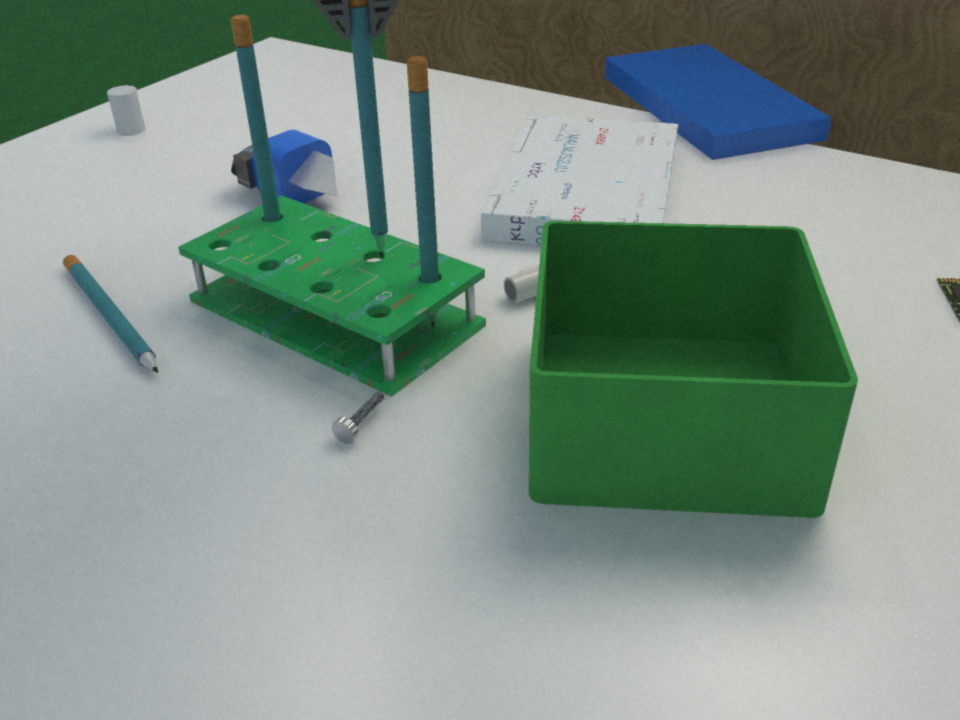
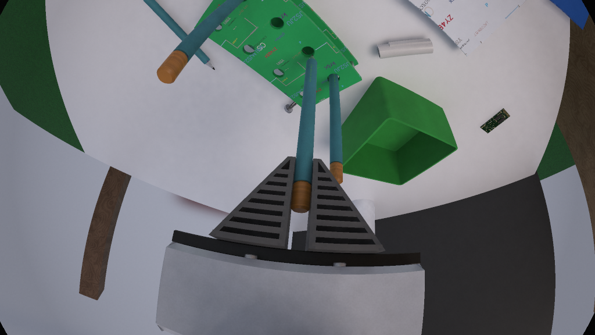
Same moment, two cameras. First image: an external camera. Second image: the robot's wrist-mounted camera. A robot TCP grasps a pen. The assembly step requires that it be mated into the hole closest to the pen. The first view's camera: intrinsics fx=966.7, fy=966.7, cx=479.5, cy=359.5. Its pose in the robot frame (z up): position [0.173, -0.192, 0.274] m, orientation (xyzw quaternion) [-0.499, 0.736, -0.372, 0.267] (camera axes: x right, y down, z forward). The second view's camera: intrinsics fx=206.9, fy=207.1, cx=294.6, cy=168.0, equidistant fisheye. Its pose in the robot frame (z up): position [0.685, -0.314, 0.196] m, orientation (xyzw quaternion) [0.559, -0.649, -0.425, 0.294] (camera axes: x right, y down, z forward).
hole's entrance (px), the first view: (373, 255)
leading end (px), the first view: (381, 257)
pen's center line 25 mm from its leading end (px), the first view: (377, 211)
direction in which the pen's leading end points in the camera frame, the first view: [0.03, 0.83, 0.55]
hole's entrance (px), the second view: (307, 52)
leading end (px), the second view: (312, 55)
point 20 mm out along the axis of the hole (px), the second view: (306, 64)
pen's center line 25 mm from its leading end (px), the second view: (311, 69)
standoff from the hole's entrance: 0.2 mm
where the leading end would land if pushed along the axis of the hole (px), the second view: (312, 54)
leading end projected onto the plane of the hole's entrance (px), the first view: (381, 257)

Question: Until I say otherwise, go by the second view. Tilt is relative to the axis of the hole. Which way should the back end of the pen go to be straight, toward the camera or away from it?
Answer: Away from the camera, by 2°.

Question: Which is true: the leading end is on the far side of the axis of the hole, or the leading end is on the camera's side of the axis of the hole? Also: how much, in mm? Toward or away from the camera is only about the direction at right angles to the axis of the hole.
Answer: 2.4 mm to the far side

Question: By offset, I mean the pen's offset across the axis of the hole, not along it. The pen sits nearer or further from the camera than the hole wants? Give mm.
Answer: Further, 2.4 mm.

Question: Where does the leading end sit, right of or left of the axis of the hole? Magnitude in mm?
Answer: 4.0 mm right

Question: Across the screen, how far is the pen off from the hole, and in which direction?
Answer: 4.0 mm to the right
